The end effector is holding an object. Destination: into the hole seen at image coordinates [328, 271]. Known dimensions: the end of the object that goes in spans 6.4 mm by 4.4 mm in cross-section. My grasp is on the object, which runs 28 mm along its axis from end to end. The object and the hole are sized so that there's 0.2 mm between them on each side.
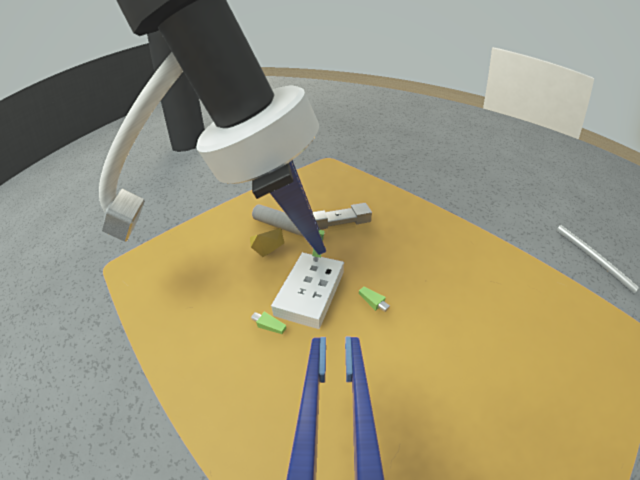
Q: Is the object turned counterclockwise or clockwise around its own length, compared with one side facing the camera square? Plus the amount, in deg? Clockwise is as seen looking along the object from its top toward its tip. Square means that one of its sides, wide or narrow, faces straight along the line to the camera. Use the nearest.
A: Can't tell exactly from this view: probably between 17° clockwise and 26° counterclockwise. I'd look again from closer, or from another side.

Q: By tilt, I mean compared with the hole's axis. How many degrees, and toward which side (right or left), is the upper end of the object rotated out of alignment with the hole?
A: 12° to the right

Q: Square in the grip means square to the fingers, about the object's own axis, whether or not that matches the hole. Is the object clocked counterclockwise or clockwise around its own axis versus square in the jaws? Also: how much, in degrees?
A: Hard to tell from this view: probably between 43° clockwise and 0°. I'd look again from closer, or from another side.

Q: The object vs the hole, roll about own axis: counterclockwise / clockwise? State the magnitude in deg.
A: Hard to tell from this view: somewhere between 1° clockwise and 42° counterclockwise. A closer look or another angle would help.

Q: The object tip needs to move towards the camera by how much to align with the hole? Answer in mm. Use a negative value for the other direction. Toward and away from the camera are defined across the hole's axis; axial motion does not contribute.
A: +13.7

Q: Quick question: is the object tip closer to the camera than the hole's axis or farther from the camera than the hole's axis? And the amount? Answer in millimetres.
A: farther, 13.7 mm

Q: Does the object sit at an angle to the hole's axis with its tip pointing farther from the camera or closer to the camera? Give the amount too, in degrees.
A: closer, 7°

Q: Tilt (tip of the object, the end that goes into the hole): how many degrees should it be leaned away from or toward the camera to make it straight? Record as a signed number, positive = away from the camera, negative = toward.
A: 7°
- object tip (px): (315, 259)
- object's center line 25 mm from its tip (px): (320, 235)
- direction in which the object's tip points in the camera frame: [-0.18, 0.83, 0.52]
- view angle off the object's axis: 54°
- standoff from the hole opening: 1.2 mm
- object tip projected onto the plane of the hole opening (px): (315, 260)
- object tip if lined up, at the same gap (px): (328, 270)
